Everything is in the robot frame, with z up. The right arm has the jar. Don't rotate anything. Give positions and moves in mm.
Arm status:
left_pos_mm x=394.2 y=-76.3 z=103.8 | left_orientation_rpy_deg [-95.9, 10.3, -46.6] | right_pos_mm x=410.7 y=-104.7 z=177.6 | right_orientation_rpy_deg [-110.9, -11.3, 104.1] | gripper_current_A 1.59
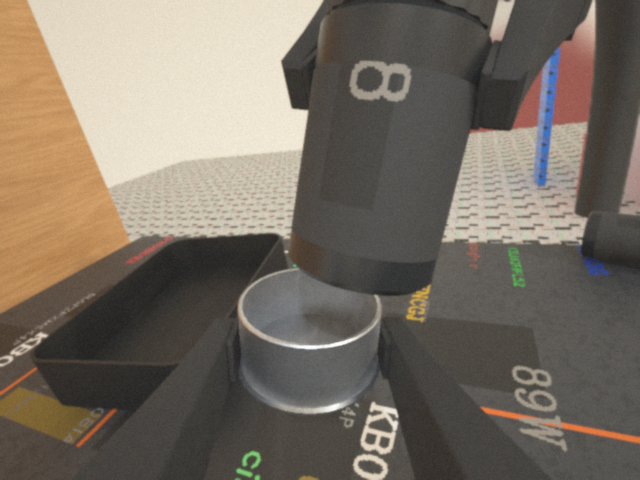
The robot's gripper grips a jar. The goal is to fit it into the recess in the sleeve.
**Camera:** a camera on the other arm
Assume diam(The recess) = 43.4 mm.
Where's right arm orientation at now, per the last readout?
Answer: [-110.9, -11.3, 104.1]
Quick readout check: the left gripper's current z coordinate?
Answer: 103.8
